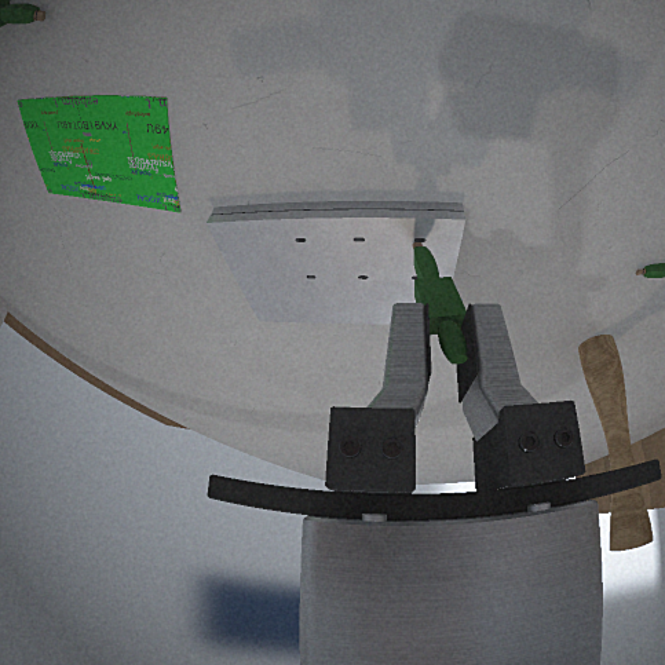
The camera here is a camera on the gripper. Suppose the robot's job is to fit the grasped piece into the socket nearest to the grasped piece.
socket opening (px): (420, 240)
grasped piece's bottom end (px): (417, 244)
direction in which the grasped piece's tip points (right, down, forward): [-0.13, -0.59, 0.80]
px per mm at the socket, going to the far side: 1.8
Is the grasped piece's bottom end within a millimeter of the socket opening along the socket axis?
yes
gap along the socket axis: 0.6 mm
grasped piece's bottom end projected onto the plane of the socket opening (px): (417, 243)
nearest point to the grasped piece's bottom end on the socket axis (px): (420, 241)
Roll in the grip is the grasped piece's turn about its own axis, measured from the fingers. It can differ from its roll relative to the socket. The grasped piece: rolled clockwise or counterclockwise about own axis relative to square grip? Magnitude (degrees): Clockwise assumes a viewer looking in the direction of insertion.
Can't tell exactly from this view: probably between 26° clockwise and 19° counterclockwise. A closer look or another angle would help.
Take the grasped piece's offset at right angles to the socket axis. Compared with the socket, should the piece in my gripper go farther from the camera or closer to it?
It should go closer to the camera.
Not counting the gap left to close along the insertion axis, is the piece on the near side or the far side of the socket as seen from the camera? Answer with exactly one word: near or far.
far
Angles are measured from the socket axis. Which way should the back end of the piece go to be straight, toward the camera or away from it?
Away from the camera, by 17°.
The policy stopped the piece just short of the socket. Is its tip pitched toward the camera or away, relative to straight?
Its tip is pitched away from the camera.
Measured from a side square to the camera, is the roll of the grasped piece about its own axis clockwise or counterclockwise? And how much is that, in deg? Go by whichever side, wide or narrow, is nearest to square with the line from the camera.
Hard to tell from this view: probably between 56° clockwise and 11° clockwise. I'd look again from closer, or from another side.
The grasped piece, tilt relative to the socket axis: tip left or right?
left
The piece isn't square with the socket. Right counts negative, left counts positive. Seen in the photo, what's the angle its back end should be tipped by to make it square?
9°
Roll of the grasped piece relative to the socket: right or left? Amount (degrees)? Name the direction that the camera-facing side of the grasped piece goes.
Unclear from this view: somewhere between 38° left and 7° right. A closer look or another angle would help.
